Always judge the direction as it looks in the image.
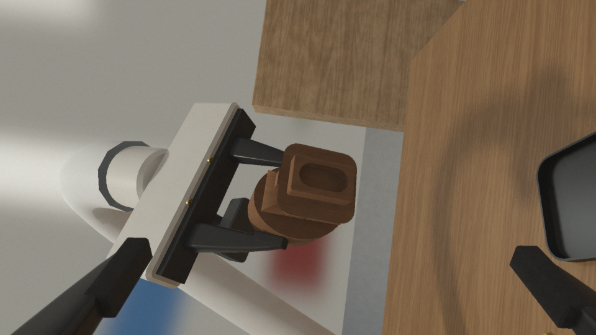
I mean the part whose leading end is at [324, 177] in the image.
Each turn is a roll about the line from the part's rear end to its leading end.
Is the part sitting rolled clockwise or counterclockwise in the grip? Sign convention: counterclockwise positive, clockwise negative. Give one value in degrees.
12
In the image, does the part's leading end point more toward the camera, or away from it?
toward
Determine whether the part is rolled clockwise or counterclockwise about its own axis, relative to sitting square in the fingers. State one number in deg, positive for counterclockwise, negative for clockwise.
12
